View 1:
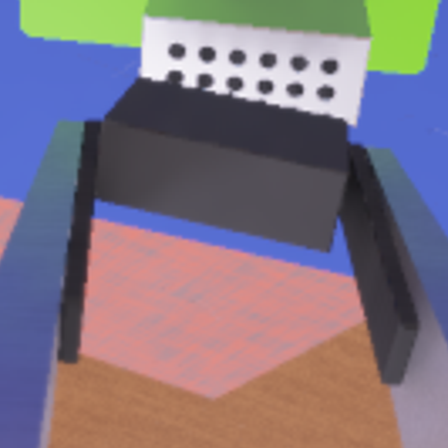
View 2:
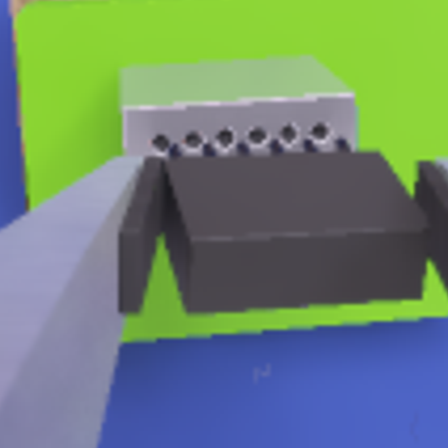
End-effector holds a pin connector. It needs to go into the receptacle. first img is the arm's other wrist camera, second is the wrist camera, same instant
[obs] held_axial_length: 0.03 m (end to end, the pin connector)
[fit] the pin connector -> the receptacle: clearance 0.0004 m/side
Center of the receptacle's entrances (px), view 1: (251, 72)
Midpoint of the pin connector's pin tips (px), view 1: (242, 116)
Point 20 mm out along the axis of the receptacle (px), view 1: (247, 139)
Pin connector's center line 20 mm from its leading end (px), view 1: (225, 159)
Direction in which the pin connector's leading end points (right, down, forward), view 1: [0.17, -0.23, 0.96]
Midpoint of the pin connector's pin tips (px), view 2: (257, 161)
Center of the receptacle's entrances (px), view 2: (242, 153)
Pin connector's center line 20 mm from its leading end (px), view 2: (290, 230)
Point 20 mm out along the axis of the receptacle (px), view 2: (257, 184)
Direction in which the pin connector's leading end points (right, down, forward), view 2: [-0.20, -0.38, 0.90]
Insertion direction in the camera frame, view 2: [-0.09, -0.14, 0.99]
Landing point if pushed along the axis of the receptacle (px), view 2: (248, 144)
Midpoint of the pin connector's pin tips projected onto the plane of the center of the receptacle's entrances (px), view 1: (244, 79)

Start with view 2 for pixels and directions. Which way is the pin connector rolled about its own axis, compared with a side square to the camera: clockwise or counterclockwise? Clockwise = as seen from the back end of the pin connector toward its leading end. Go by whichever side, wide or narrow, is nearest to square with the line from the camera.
Clockwise

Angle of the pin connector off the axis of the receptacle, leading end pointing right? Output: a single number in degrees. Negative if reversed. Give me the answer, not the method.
-6

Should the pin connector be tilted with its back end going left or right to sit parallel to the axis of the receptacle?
Left

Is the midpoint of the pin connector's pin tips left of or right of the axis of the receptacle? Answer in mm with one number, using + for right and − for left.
1

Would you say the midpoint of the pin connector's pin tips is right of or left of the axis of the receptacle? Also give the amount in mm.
Right, 1 mm

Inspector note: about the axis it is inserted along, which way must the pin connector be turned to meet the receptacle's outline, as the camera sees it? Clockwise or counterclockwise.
counterclockwise

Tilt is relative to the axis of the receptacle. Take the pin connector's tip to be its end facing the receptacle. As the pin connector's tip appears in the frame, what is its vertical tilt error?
Tip tilted up

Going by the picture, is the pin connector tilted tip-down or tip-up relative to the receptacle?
tip-up

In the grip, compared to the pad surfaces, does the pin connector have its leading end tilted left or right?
Left

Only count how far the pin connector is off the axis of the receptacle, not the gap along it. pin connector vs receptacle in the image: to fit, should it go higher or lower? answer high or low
low

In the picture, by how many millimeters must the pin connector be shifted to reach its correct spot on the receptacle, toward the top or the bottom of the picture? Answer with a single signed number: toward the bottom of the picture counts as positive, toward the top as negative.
+1 mm
